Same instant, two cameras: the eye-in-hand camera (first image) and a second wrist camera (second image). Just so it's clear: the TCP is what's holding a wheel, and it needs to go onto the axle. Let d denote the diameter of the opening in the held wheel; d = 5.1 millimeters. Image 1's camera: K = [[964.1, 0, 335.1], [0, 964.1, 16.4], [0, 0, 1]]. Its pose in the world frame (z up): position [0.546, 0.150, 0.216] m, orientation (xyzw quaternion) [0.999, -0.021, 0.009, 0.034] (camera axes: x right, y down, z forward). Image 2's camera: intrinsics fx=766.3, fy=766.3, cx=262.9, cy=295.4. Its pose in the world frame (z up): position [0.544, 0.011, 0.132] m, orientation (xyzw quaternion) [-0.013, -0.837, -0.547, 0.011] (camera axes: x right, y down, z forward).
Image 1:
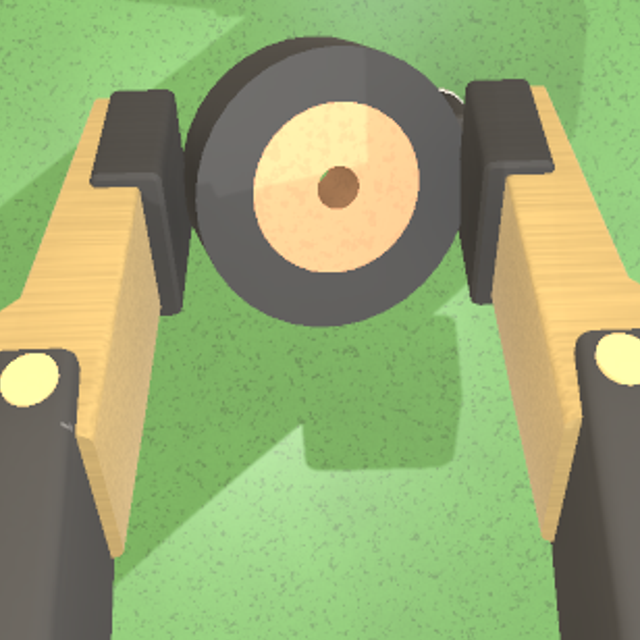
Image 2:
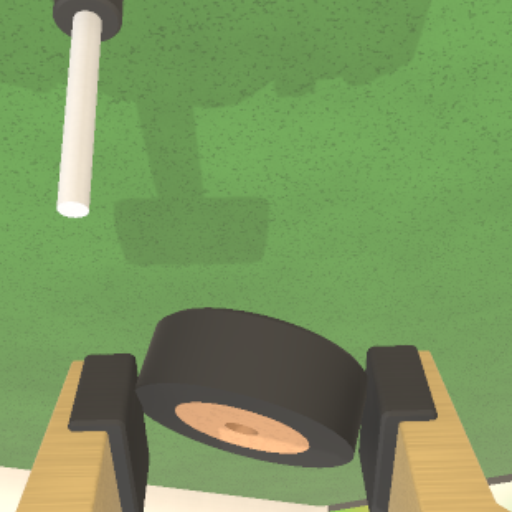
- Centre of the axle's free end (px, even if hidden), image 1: (498, 194)
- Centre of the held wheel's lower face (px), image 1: (310, 164)
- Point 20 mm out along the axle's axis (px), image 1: (526, 233)
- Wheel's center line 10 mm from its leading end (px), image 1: (334, 184)
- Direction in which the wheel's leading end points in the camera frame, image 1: [-0.30, -0.08, 0.95]
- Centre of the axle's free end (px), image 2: (72, 209)
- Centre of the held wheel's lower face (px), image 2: (261, 356)
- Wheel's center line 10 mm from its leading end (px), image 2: (244, 418)
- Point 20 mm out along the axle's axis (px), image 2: (63, 333)
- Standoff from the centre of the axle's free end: 21 mm
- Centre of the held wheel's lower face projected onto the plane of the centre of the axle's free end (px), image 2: (257, 236)
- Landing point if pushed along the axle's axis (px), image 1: (311, 134)
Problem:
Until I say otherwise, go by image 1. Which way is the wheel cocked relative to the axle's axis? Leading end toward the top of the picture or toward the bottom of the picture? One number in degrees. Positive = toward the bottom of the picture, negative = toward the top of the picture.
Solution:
-1.1
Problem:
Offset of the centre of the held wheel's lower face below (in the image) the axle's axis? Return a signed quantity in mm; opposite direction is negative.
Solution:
-9
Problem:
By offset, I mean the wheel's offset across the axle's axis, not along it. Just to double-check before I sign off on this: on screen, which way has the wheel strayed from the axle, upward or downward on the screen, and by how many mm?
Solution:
Upward, 9 mm
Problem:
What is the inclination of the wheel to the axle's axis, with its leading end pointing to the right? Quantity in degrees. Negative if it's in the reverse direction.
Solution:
-16.5
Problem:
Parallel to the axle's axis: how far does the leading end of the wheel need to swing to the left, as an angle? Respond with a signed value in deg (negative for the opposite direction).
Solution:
-16.5
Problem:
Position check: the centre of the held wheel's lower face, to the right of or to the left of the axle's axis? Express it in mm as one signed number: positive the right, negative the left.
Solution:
-28
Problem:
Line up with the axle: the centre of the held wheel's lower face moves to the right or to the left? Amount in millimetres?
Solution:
Right, 28 mm
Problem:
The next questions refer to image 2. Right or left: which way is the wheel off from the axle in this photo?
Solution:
It's off to the right.
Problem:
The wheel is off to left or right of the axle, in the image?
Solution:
Right
